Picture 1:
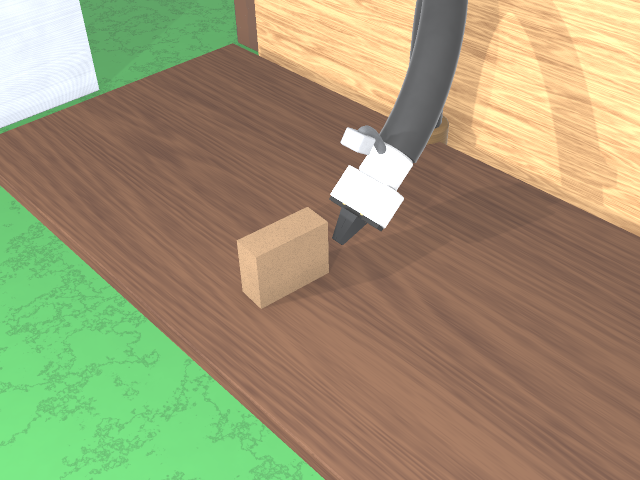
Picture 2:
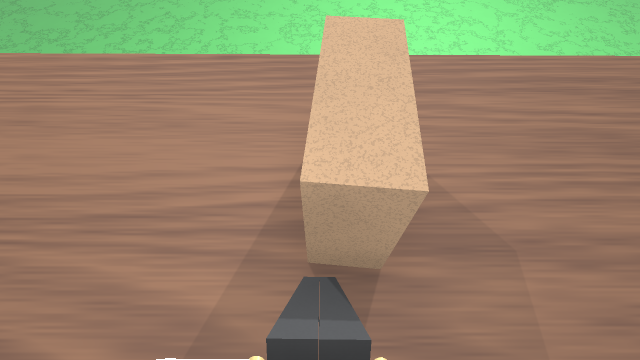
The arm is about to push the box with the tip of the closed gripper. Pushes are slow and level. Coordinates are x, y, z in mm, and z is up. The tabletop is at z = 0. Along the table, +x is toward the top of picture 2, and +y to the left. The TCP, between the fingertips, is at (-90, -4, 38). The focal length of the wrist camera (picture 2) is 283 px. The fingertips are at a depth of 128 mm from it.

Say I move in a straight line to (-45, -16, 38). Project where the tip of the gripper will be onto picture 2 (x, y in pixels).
(341, 202)

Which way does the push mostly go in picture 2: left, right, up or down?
up

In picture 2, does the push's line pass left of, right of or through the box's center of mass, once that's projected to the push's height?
Through it

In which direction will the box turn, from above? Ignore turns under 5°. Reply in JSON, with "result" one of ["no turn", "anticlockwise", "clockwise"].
{"result": "no turn"}
